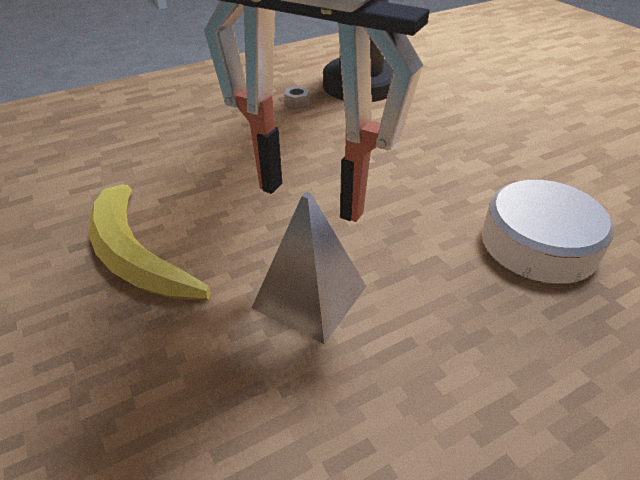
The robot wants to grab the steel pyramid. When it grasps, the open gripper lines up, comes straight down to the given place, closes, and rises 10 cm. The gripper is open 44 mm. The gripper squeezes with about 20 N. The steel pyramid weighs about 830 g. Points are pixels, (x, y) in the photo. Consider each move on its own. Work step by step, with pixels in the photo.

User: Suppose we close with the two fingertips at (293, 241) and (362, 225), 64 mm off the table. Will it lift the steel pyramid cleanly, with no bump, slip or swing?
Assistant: Way in: clear.
The fingers overlap it by 17 mm from their tips.
They meet a corner or a slope.
That's too steep for friction to hold.
Answer: No.

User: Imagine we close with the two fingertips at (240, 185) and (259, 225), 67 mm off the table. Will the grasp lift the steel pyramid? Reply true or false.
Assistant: Way in: clear.
Between the pads: nothing. They close 21 mm to the side of it.
Answer: false
